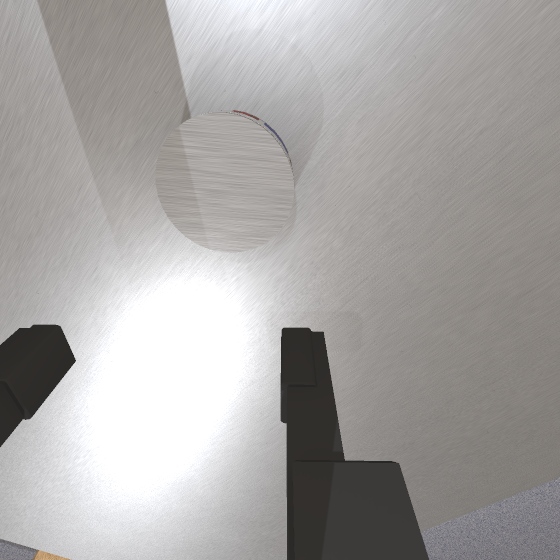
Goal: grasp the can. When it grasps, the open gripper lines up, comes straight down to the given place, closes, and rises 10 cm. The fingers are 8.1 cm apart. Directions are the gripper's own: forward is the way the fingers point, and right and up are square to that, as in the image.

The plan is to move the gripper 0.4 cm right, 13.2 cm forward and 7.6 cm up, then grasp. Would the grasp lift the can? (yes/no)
no
